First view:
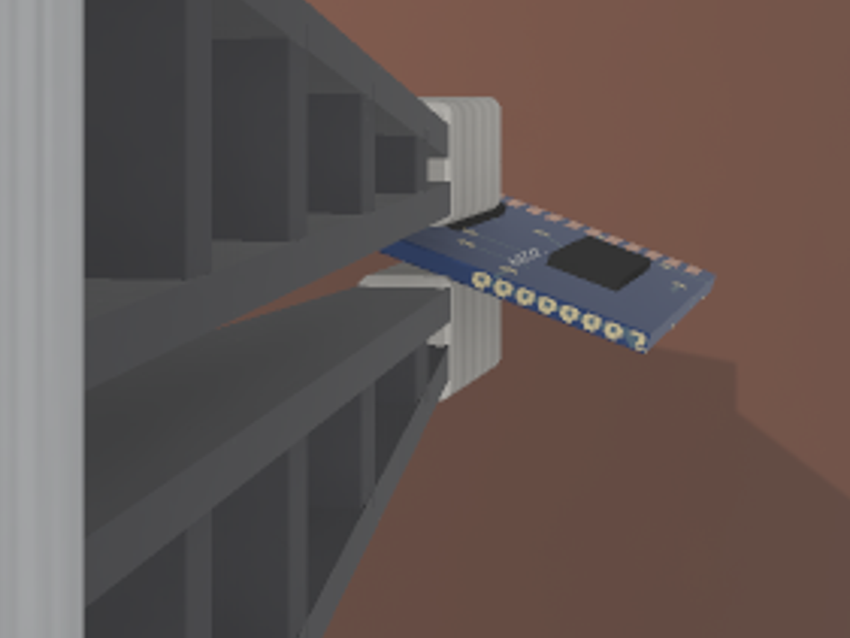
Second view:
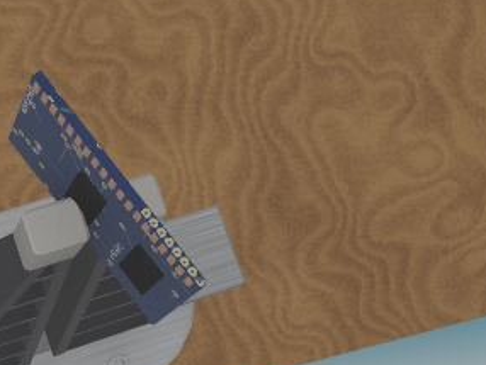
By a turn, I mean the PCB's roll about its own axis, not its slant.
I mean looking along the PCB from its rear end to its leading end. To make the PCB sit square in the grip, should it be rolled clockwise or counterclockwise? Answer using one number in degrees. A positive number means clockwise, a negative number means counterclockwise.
-19
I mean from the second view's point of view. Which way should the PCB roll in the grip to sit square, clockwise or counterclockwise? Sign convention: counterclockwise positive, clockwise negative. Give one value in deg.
-19
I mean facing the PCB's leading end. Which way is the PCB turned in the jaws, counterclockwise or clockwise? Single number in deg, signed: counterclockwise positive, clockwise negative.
19
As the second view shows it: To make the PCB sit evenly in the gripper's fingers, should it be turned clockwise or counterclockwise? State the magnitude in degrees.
19° clockwise
